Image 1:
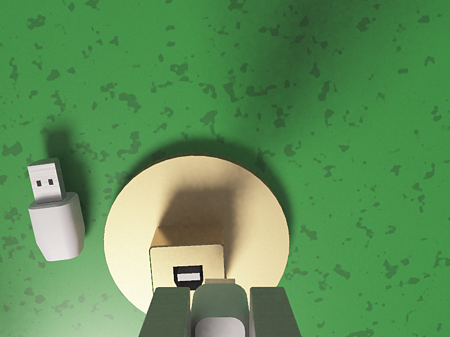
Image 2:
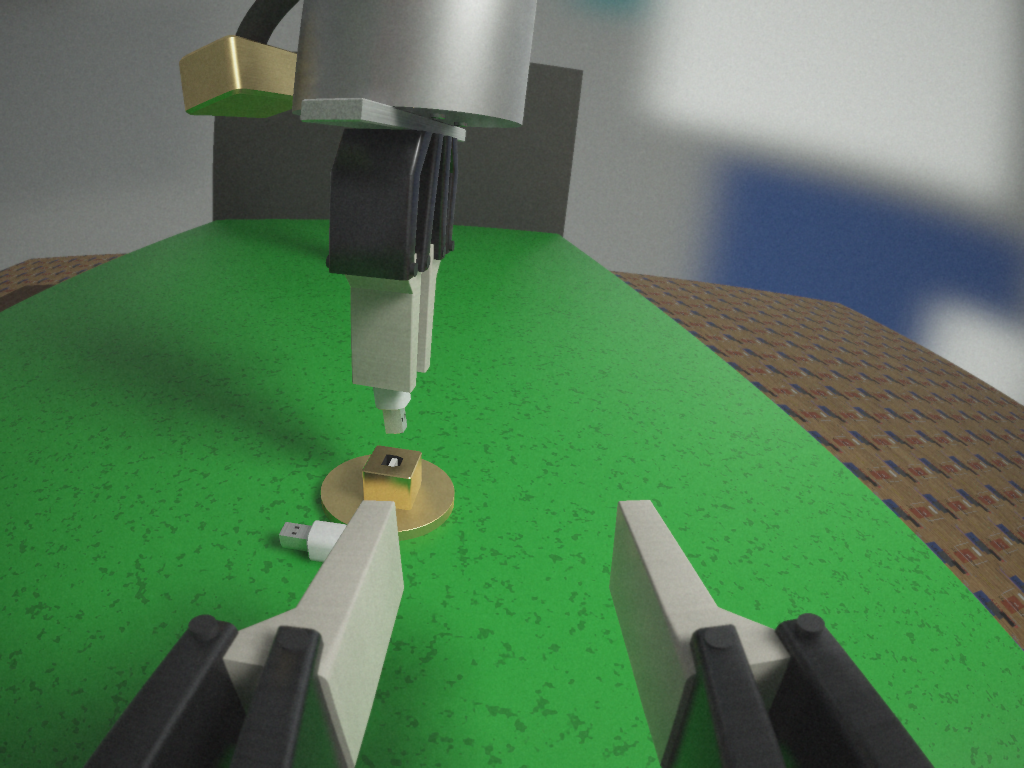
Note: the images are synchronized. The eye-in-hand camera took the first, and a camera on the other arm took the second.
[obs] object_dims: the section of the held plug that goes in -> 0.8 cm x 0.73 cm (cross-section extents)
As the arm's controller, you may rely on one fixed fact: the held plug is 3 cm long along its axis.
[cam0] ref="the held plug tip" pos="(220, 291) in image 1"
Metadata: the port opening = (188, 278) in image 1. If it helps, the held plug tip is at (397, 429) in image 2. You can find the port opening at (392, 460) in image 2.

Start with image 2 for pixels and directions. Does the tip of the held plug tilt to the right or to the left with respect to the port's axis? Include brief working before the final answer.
Tip at (397, 429)
10 mm back along its center line: (394, 408)
If it were straight, that would be at (397, 408)
The difference has a component of 3.2 px to the left
At about 2.41 px/mm, that's 3.2 / 2.41 = 1.3 mm
Its rear end leans asin(1.3 / 10) = 7° that way, so its tip points to the right
Answer: Right

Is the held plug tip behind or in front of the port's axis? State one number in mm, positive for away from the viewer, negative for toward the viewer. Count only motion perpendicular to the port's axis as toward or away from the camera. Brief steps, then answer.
Image 2: tip at (397, 429), port at (392, 460)
Image 1: tip at (220, 291), port at (188, 278)
Let g be the gap along the axis, d the offset away from image 2's camera, and s the offset to the right in image 2
s ≈ 1.8 mm
In image 2 it looks 13.1 mm out along the axis: 0.84 g + 0.54 d = 13.1
In image 1 it looks 8.8 mm across the axis (right is positive): 0.9 d + 0.43 s = 8.8
Solving: g = 9.9 mm, d = 8.9 mm
Answer: +8.9
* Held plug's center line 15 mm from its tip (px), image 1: (220, 313)
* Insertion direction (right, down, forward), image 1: [-0.01, -0.25, 0.97]
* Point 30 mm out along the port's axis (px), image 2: (392, 395)
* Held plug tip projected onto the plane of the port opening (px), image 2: (397, 449)
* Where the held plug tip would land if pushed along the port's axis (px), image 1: (220, 274)
